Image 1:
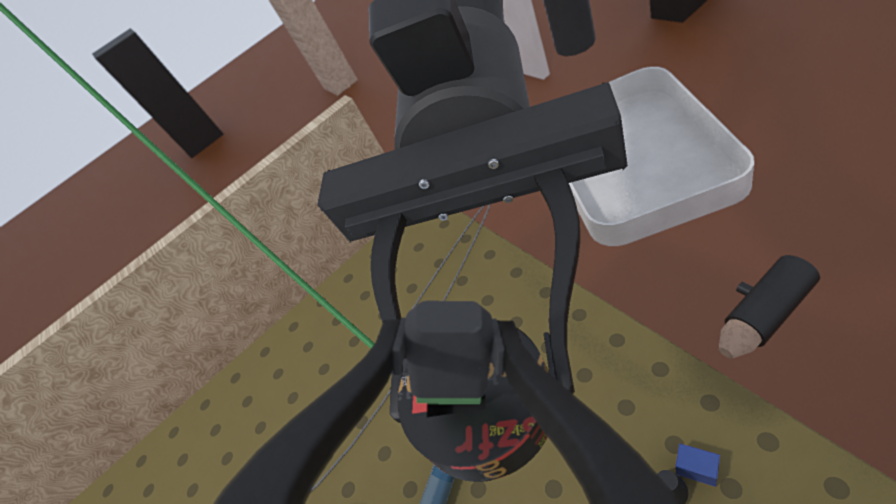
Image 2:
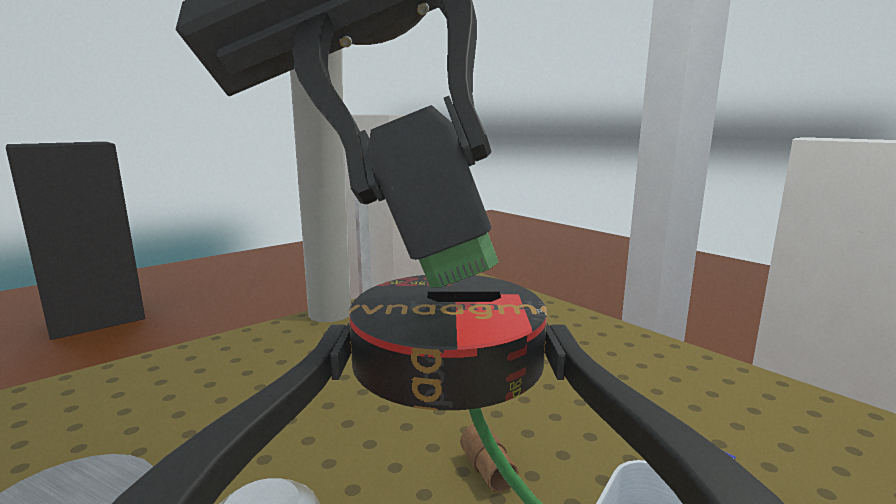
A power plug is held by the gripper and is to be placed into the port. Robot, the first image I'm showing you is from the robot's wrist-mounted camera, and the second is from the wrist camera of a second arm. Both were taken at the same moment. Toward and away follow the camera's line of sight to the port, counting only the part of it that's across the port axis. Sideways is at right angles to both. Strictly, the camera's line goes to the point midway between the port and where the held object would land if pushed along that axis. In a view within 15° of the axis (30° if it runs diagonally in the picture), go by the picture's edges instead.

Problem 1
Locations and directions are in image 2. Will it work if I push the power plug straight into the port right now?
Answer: No. Tilt the power plug's upper end 21.3° right, pivoting on its leading end. Then push it straight in.
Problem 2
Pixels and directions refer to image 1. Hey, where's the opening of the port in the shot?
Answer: (455, 401)
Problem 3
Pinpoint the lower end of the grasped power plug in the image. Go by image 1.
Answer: (448, 392)
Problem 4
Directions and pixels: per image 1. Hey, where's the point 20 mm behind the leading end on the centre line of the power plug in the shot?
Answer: (448, 363)
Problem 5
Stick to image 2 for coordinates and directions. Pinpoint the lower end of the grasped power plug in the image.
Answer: (464, 274)
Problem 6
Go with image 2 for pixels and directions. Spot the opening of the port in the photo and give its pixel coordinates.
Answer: (464, 296)
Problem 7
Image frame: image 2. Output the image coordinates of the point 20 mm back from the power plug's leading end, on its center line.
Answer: (438, 208)
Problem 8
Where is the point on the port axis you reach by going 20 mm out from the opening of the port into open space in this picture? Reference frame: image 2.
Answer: (464, 228)
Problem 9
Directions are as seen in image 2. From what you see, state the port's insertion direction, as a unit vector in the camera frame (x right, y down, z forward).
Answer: [0.00, 0.96, 0.27]
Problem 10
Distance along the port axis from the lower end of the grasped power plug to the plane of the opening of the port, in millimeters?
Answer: 7 mm
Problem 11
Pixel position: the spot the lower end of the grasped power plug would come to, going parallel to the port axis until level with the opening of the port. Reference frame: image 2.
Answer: (464, 296)
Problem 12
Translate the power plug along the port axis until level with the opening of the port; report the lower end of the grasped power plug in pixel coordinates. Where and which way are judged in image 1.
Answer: (455, 400)
